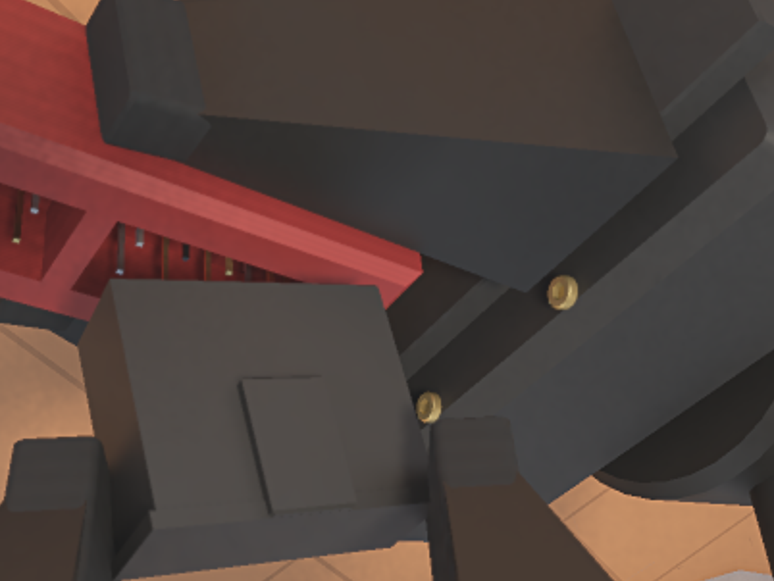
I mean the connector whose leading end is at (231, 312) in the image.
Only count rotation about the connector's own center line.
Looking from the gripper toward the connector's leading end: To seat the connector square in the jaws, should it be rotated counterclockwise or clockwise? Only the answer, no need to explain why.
Counterclockwise
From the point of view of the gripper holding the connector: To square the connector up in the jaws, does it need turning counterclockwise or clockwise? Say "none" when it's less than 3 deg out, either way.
Counterclockwise
